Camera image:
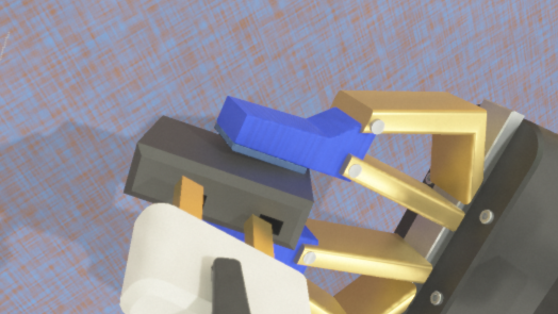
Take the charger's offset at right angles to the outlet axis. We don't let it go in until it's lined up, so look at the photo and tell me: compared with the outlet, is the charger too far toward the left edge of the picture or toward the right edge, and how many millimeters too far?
Toward the left edge, 2.4 mm
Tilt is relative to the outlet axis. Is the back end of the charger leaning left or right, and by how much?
Right, 9°
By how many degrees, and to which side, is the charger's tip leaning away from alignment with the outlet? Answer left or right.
9 degrees, left
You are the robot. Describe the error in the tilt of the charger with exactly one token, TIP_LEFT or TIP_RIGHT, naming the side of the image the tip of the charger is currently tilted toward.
TIP_LEFT
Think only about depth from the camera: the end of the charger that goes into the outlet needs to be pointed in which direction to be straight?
Away from the camera
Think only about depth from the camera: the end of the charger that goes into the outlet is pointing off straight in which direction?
Toward the camera
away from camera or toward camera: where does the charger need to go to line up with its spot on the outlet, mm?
away from camera, 3.0 mm
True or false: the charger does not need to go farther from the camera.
False
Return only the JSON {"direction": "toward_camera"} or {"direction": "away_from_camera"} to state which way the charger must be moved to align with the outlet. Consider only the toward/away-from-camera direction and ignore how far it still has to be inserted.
{"direction": "away_from_camera"}
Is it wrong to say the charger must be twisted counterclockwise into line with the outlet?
No
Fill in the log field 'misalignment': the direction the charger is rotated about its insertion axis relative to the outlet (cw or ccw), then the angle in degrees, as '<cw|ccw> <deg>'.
cw 17
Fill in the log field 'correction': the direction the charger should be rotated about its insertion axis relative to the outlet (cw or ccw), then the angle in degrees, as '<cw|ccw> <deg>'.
ccw 17
